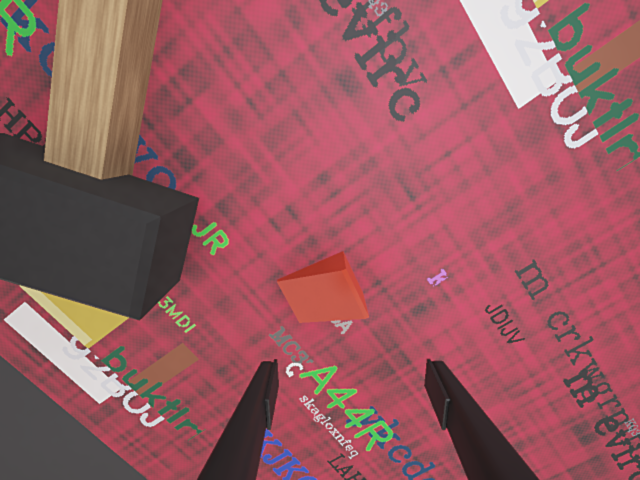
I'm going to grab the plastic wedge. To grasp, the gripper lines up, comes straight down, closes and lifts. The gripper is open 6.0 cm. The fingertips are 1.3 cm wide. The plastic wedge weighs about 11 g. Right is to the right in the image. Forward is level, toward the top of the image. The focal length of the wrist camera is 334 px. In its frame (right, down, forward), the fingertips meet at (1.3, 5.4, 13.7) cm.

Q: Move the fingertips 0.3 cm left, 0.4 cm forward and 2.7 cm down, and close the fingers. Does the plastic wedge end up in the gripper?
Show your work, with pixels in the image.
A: Open fingertips: (278, 327) and (402, 327)
Their height above the table: 0.9 cm
Way in: clear.
The fingers overlap it by 0.5 cm from their tips.
They meet a corner or a slope.
That's too steep for friction to hold.
Answer: No.

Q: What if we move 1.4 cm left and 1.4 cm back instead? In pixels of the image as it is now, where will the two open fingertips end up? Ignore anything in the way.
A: (245, 399) and (387, 399)

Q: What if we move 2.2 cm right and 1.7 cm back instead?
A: (330, 406) and (472, 406)
